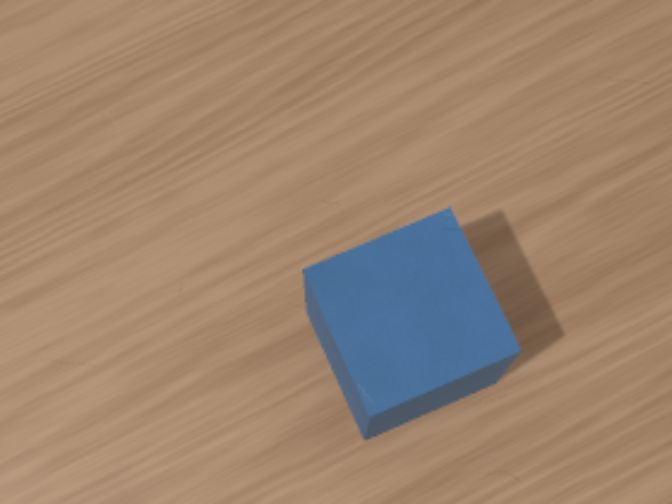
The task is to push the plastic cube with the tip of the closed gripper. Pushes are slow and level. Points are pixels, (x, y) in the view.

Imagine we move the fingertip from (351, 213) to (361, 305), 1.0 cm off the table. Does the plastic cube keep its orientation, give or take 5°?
No
